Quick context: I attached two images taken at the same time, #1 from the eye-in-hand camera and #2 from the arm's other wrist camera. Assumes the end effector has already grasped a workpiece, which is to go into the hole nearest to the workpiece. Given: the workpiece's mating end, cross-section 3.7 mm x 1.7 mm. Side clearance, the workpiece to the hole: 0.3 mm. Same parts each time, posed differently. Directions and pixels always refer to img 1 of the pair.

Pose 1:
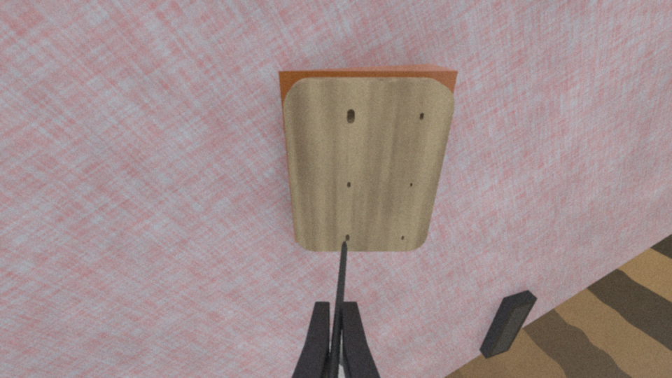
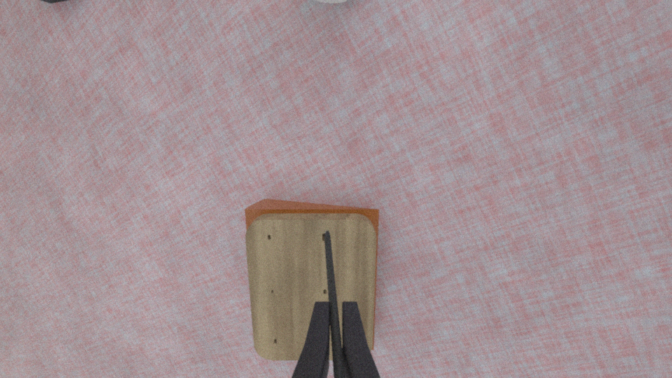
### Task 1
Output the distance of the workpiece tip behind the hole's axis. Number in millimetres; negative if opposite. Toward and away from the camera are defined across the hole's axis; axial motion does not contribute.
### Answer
3
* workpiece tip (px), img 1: [344, 243]
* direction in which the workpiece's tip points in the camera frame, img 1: [0.08, -0.34, 0.94]

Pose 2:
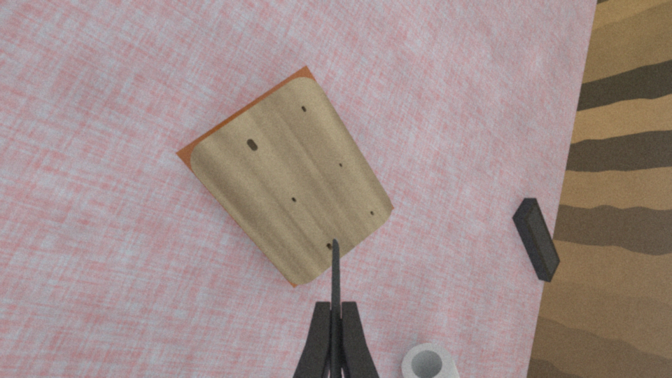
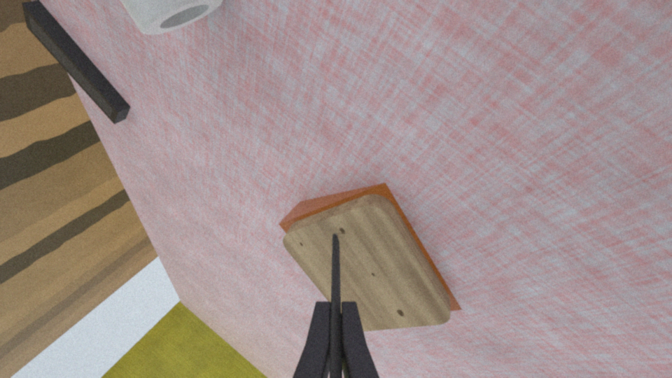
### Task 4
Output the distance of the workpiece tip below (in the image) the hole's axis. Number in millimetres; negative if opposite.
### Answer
-3
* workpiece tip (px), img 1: [335, 240]
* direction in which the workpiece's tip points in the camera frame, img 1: [0.00, -0.38, 0.92]

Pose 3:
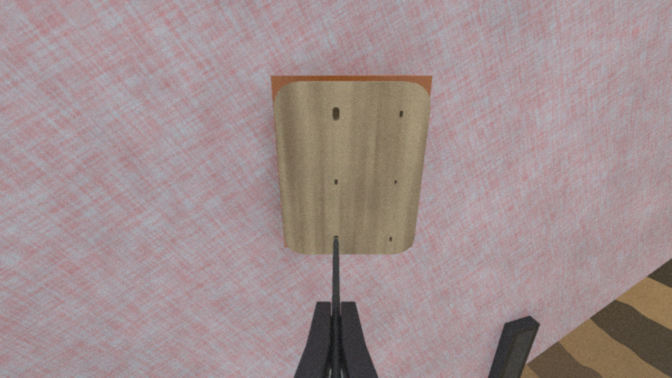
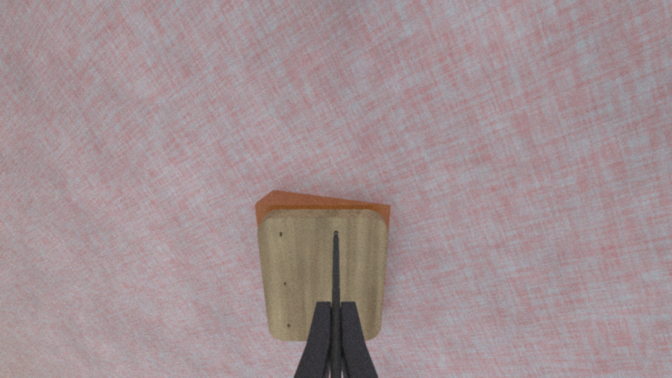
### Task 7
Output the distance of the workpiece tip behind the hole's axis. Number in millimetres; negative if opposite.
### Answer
0
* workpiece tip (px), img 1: [336, 240]
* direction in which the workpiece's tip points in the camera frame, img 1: [0.00, -0.38, 0.92]
